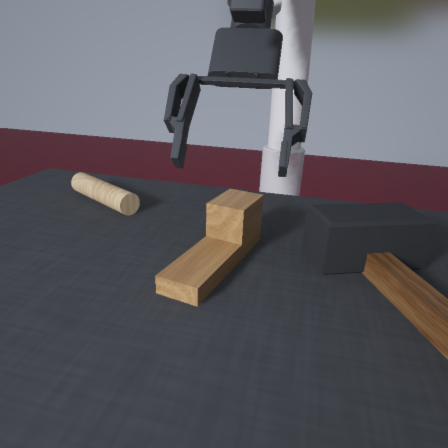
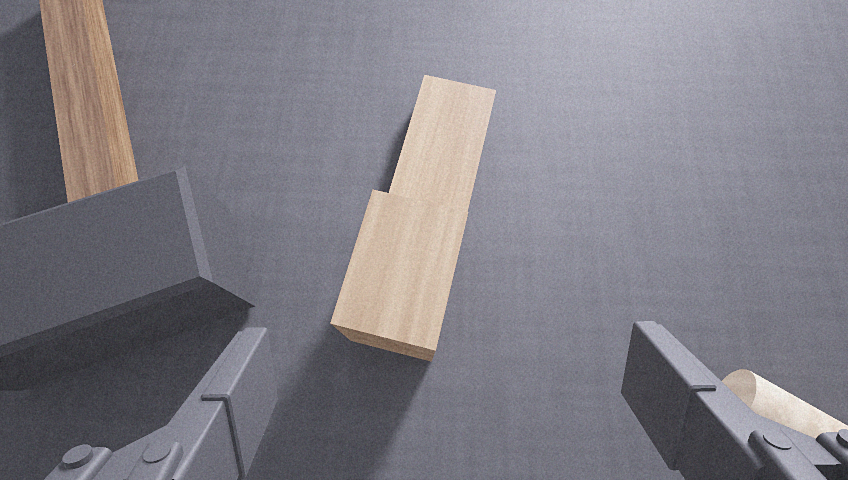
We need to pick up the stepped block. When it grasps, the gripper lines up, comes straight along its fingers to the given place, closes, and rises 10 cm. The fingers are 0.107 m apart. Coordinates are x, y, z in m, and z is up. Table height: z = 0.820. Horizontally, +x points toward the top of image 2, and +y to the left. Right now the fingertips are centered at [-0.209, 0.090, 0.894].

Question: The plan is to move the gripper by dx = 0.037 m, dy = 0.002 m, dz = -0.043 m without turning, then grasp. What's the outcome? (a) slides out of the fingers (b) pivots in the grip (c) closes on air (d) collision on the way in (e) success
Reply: e

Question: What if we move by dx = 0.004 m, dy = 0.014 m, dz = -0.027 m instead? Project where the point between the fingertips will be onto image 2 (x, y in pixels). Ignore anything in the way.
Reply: [406, 354]

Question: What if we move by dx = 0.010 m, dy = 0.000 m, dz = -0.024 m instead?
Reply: [445, 336]

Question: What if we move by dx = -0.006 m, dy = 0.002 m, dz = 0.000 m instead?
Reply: [443, 383]

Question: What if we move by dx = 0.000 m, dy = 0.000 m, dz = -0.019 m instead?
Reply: [447, 365]

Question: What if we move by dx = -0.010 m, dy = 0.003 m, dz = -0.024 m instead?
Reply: [437, 396]

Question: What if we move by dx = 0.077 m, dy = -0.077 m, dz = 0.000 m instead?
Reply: [659, 142]
